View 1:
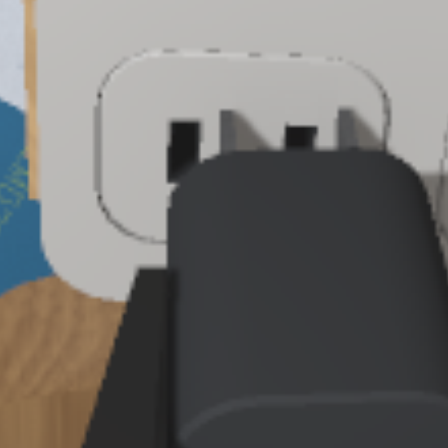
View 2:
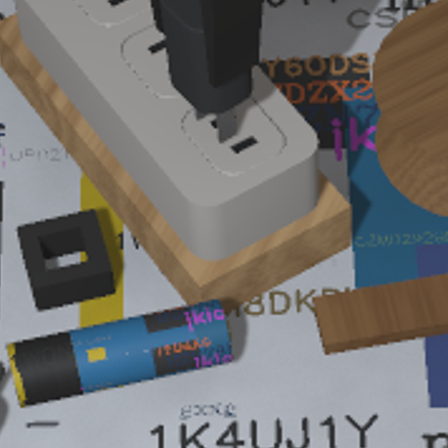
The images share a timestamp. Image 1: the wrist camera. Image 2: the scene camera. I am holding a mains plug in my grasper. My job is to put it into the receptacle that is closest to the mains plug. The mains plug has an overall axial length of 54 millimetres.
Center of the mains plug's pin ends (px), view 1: x=285, y=132
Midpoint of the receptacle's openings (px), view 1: x=241, y=155
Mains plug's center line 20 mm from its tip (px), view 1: x=298, y=240
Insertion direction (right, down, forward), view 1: [0.00, -0.57, 0.82]
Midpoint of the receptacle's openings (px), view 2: x=233, y=132
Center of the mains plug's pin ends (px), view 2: x=216, y=126
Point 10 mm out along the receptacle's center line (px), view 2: x=232, y=110
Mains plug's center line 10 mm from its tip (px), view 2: x=213, y=104
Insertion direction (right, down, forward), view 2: [0.05, 0.49, 0.87]
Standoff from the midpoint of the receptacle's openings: 0 mm
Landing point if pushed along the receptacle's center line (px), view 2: x=216, y=127
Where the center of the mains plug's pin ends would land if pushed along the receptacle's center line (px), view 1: x=285, y=130

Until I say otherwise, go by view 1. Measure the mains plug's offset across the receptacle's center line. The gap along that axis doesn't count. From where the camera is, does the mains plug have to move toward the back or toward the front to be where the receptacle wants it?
back

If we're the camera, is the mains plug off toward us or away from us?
toward us

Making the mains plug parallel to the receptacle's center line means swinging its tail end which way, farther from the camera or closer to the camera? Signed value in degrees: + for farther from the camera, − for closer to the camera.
0.0

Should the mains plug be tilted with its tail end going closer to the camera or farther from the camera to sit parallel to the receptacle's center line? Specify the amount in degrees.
0.0°

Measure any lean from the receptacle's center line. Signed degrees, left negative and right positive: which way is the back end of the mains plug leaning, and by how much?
+2.5°

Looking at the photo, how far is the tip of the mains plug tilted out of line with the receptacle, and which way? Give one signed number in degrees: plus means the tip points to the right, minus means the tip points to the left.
-2.5°

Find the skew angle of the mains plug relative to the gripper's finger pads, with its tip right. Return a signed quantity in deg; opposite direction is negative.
-2.5

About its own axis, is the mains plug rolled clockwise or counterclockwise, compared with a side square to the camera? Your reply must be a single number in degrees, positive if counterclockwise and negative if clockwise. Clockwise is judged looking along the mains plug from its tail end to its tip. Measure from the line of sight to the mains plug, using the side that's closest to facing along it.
-6.9

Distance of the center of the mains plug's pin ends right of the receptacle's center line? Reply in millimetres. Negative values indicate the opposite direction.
+5

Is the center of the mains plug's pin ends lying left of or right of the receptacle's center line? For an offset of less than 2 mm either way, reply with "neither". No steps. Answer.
Right
